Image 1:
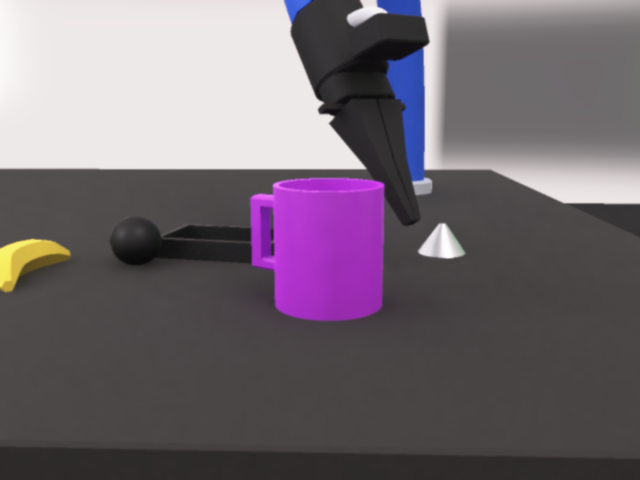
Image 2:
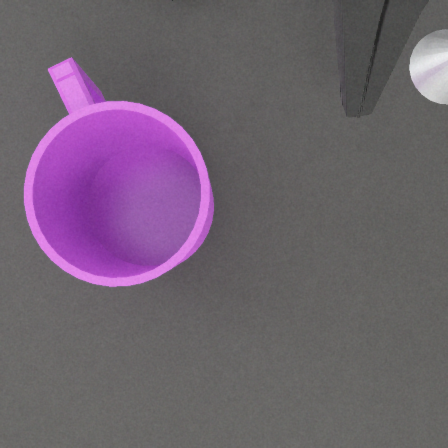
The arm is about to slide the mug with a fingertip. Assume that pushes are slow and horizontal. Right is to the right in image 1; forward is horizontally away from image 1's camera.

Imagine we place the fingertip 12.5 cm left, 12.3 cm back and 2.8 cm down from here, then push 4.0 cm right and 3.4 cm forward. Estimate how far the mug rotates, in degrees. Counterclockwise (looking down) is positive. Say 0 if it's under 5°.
-15
